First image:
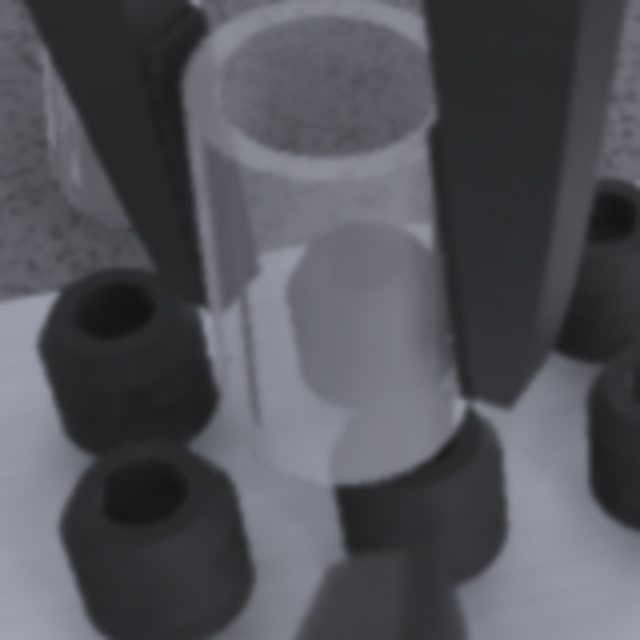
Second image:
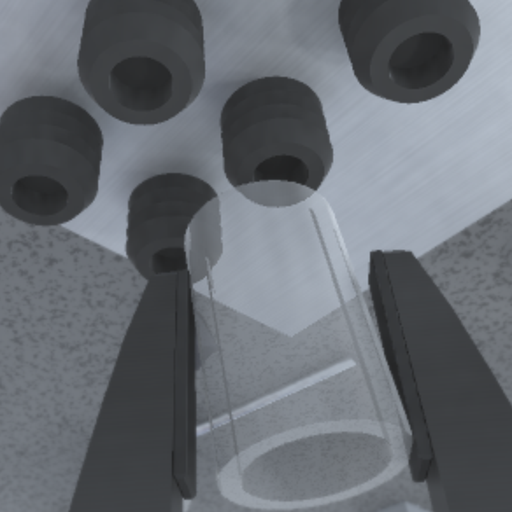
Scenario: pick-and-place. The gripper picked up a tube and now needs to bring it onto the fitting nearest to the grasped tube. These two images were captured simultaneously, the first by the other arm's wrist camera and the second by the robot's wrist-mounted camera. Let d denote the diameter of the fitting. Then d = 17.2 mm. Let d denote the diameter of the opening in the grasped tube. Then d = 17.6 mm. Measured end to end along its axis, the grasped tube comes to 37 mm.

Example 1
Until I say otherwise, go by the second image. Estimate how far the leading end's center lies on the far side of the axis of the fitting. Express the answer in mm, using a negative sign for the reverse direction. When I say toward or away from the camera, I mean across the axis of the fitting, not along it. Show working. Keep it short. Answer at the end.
The second image: leading end at (259,235), fitting at (280,176)
The first image: leading end at (345,392), fitting at (413,435)
Let g be the gap along the axis, d the offset away from the second image's camera, and s the offset to the right in the second image
s ≈ -4.3 mm
In the second image it looks 8.2 mm out along the axis: 0.68 g + 0.73 d + 0.02 s = 8.2
In the first image it looks 4.8 mm out along the axis: 0.69 g - 0.6 d - 0.4 s = 4.8
Solving: g = 7.9 mm, d = 4.0 mm
Answer: 4.0
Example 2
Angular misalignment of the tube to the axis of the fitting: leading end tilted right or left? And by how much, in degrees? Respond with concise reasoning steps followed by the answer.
Leading end at (259,235)
30 mm back along its center line: (304,417)
If it were straight, that would be at (281,420)
The difference has a component of 22.5 px right
At about 8.41 px/mm, that's 22.5 / 8.41 = 2.7 mm
Its back end leans asin(2.7 / 30) = 5° that way, so its leading end points left
Answer: Left, 5°
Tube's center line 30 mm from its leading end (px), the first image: (331,147)
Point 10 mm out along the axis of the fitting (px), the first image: (404,362)
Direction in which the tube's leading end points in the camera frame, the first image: [-0.08, 0.64, 0.76]
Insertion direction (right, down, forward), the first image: [0.00, 0.67, 0.74]
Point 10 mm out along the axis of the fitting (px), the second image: (288,223)
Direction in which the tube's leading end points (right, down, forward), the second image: [-0.14, -0.73, 0.67]
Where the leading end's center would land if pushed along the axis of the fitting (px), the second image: (255,198)
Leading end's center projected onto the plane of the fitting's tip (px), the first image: (354,449)
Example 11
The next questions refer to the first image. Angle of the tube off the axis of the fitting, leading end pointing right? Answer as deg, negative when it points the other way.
-4
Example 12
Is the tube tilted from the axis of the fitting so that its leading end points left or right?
Left
